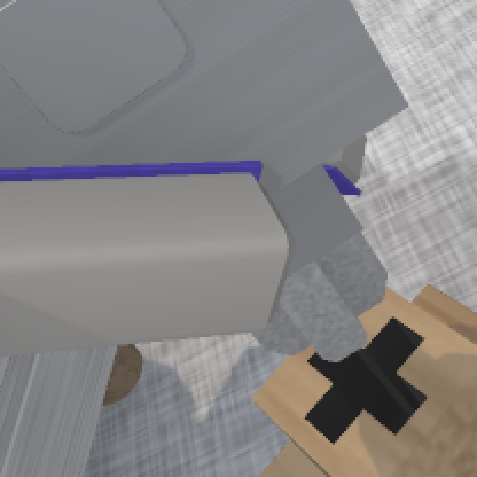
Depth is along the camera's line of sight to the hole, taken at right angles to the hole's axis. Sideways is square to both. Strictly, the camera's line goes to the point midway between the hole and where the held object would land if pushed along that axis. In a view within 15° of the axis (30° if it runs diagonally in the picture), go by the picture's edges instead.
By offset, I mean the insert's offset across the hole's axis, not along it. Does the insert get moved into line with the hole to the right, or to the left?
left
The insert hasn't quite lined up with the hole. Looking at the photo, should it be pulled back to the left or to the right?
It should be pulled back to the left.
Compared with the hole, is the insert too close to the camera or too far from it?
Too far
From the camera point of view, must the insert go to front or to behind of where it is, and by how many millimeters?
To front, 2.3 mm
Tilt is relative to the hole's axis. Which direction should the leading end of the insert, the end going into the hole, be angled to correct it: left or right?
right
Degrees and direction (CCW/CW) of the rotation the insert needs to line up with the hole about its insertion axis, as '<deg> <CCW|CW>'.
19.3 CCW
